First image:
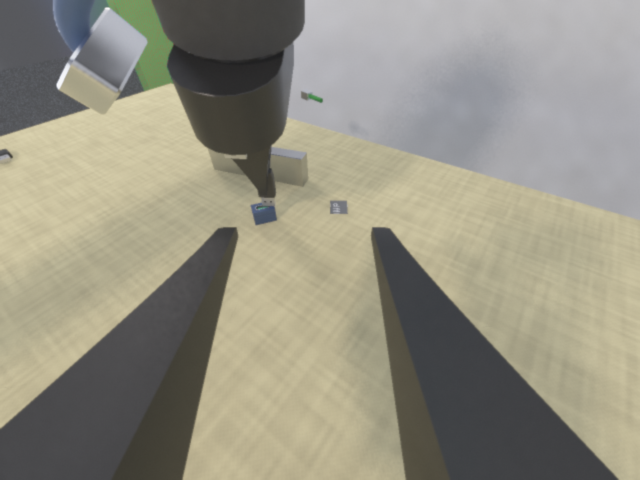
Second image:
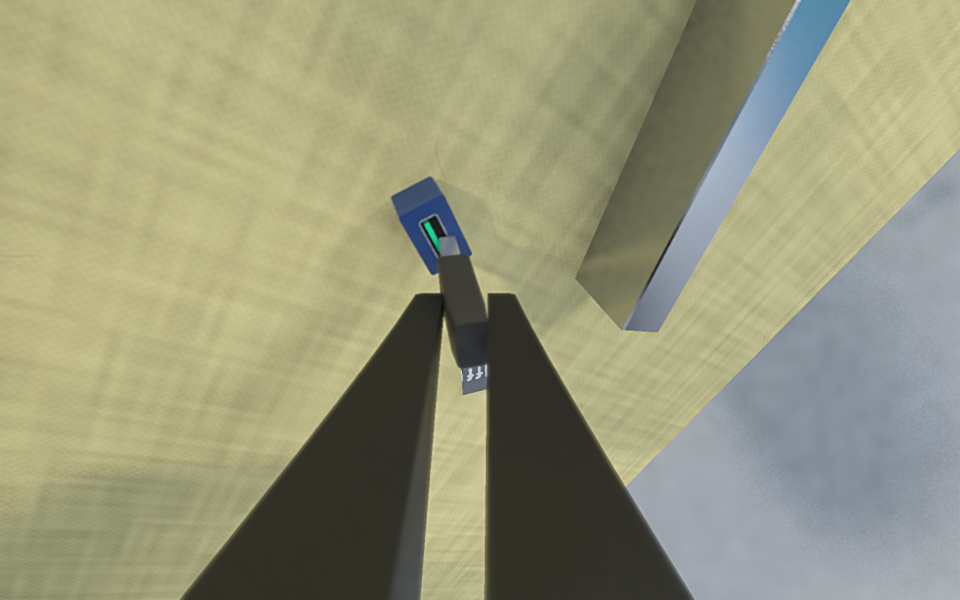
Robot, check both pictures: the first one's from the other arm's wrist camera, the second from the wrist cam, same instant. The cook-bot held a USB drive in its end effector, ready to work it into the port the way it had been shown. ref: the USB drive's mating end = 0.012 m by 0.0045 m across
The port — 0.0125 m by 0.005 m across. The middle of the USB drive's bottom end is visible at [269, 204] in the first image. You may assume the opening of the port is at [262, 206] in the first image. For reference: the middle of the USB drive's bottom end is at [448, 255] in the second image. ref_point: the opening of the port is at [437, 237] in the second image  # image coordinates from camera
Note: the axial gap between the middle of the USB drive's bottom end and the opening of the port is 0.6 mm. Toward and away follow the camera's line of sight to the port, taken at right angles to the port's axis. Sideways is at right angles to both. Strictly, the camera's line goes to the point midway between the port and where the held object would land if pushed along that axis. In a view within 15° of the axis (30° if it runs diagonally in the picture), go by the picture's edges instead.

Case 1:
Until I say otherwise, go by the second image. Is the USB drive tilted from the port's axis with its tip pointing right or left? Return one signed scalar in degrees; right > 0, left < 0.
6
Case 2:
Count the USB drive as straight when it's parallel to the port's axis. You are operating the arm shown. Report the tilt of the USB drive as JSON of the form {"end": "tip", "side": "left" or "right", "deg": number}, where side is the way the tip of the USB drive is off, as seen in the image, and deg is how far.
{"end": "tip", "side": "right", "deg": 6}
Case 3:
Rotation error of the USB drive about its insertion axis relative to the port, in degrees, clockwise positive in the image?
+21
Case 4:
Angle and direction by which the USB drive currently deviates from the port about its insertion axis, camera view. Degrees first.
21° clockwise
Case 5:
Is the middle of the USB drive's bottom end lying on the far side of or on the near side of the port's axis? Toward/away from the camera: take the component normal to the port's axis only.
far side
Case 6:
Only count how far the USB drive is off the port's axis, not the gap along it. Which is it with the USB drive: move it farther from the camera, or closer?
Move it closer to the camera, 6.3 mm.
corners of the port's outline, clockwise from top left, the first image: [255, 206], [268, 203], [269, 206], [256, 209]
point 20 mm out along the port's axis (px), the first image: [258, 188]
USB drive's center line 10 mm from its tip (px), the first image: [267, 196]
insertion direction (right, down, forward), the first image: [0.02, 0.71, 0.70]
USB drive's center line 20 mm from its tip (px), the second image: [459, 295]
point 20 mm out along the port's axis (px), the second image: [455, 272]
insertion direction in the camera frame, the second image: [-0.31, -0.56, 0.77]
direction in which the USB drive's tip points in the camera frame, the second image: [-0.21, -0.61, 0.76]
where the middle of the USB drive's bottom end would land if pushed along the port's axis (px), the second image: [447, 254]
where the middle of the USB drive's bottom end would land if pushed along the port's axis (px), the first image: [269, 205]
